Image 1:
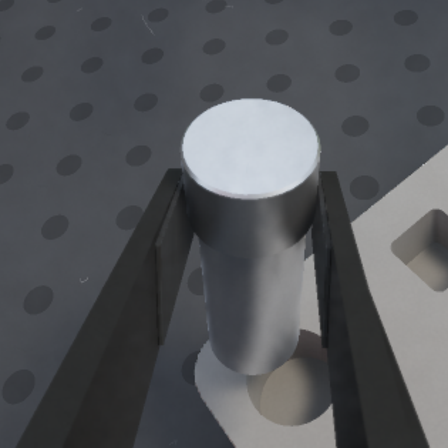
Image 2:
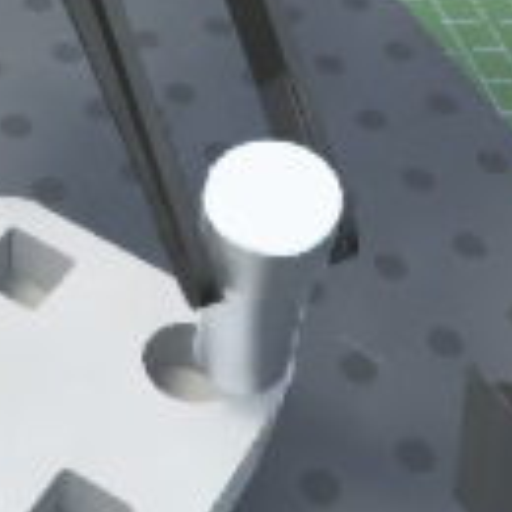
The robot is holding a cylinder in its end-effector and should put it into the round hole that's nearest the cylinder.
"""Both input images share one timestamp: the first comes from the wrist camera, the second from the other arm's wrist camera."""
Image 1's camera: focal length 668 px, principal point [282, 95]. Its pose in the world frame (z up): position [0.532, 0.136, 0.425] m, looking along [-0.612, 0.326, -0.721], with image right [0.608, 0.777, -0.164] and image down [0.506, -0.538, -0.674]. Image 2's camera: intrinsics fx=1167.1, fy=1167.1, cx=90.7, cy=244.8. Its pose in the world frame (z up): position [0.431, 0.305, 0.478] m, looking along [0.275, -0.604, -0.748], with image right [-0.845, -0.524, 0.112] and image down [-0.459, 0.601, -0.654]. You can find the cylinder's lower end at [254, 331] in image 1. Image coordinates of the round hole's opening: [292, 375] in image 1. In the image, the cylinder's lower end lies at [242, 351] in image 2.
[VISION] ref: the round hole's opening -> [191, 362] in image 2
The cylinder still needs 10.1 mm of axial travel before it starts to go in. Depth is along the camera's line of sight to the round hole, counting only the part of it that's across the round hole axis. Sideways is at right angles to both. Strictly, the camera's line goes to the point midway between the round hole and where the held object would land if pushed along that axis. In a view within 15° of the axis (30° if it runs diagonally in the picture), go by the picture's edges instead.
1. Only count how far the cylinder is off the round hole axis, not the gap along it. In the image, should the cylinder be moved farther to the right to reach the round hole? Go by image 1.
Yes

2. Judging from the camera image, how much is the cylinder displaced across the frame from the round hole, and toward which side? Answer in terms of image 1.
4.1 mm toward the left

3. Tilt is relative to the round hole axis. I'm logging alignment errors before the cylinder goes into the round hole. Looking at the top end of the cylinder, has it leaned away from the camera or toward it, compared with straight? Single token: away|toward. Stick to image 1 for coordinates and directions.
away

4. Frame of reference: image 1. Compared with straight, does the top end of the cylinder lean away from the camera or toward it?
away

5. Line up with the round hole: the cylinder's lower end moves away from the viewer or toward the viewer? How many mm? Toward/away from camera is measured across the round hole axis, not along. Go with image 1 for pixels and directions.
Toward, 8.9 mm

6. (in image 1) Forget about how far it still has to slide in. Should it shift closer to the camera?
Yes
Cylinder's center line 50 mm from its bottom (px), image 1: [251, 182]
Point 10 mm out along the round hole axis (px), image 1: [285, 358]
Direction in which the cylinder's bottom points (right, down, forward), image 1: [-0.02, 0.76, 0.65]
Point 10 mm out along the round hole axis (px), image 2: [199, 335]
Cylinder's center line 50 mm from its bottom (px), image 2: [267, 225]
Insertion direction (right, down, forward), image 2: [-0.11, 0.65, 0.75]
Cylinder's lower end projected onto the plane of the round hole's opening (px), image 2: [233, 378]
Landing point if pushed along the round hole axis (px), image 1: [262, 349]

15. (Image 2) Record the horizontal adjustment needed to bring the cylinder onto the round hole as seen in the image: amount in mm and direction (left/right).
9.8 mm left
